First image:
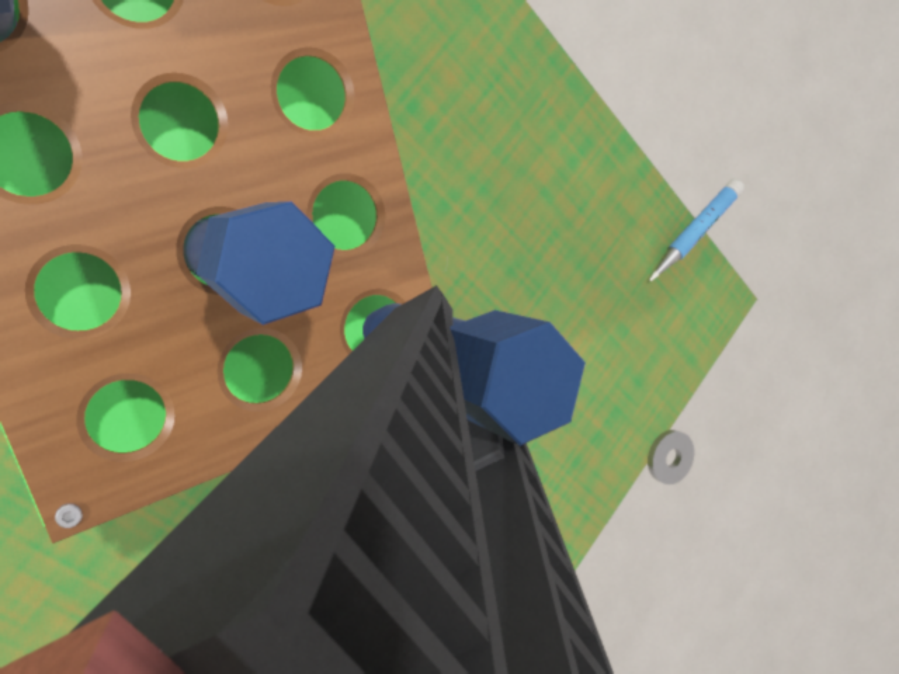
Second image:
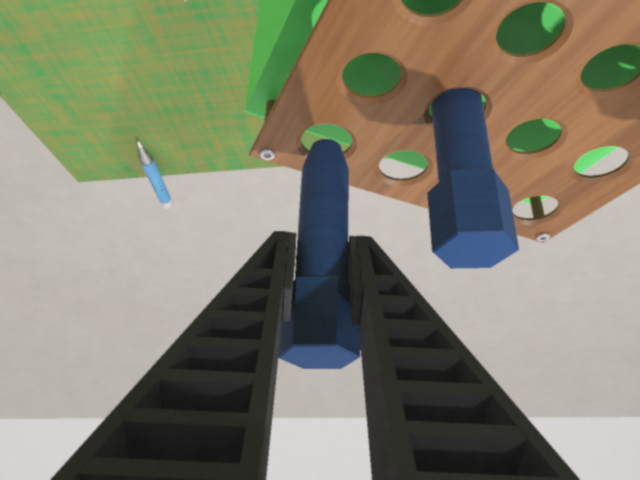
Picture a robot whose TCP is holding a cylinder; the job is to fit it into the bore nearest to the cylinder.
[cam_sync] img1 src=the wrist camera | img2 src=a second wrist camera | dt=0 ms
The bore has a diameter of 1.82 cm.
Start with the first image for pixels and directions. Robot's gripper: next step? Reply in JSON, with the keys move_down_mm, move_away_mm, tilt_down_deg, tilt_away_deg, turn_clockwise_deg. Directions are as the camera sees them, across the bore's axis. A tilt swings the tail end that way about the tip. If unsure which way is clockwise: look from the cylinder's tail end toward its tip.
{"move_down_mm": 0.0, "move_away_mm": -0.1, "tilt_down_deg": 0, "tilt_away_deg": 0, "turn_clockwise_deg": 0}

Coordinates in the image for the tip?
[380, 329]

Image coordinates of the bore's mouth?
[377, 328]

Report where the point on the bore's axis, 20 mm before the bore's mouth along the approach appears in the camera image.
[407, 338]

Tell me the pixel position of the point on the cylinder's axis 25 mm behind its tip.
[419, 343]

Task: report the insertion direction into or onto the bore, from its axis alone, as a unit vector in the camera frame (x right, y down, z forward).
[-0.46, -0.14, 0.88]

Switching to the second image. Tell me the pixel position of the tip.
[326, 148]

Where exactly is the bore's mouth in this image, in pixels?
[326, 144]

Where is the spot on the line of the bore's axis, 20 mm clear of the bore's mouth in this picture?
[324, 189]

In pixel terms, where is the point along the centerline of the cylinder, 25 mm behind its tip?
[324, 207]

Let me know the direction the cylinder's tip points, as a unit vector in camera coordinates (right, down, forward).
[0.03, -0.86, 0.51]

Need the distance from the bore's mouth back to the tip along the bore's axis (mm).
2.1

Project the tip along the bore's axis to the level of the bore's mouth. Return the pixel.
[326, 144]

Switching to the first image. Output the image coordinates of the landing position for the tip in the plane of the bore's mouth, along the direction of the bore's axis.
[377, 328]

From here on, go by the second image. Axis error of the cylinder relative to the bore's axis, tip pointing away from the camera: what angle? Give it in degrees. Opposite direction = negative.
0
